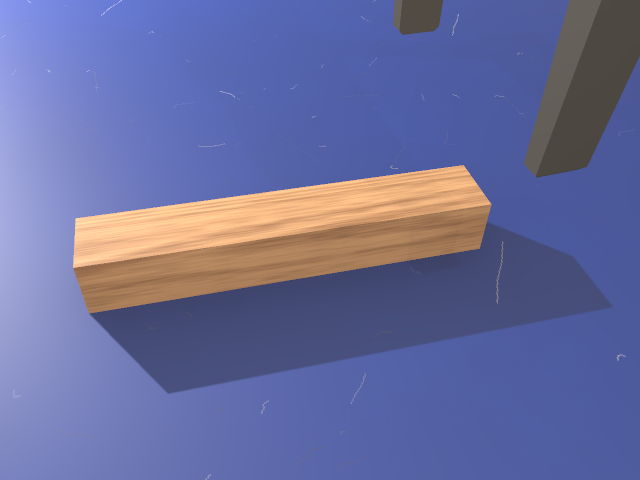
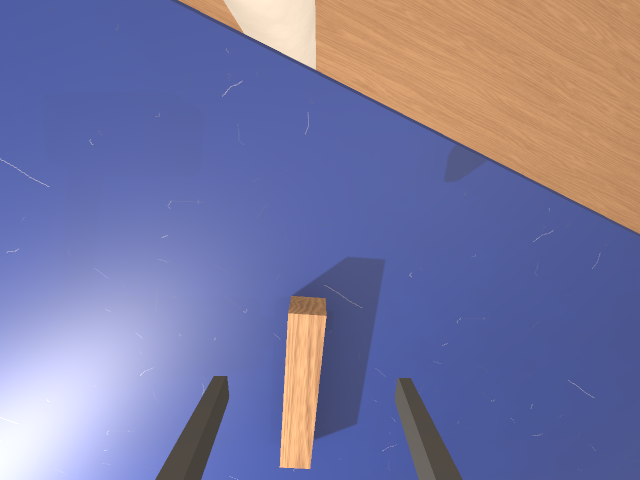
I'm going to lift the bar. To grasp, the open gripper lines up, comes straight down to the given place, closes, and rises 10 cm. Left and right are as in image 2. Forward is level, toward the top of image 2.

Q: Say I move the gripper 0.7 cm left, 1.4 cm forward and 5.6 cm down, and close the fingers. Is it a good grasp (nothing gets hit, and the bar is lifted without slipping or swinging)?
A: Yes

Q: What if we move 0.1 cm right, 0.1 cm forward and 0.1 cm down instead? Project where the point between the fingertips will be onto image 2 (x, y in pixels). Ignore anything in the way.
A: (315, 383)

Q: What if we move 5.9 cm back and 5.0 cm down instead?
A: (314, 393)

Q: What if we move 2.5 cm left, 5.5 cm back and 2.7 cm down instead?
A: (275, 417)
